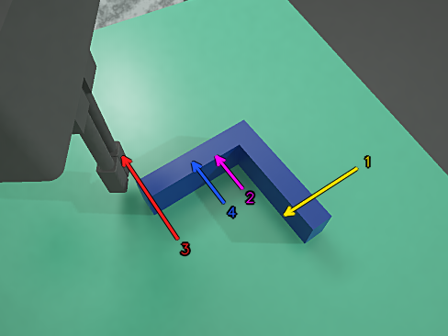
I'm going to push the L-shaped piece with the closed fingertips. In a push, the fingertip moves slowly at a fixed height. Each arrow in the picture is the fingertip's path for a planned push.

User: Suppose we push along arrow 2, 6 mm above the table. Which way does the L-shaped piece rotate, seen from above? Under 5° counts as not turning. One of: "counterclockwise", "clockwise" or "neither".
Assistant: neither
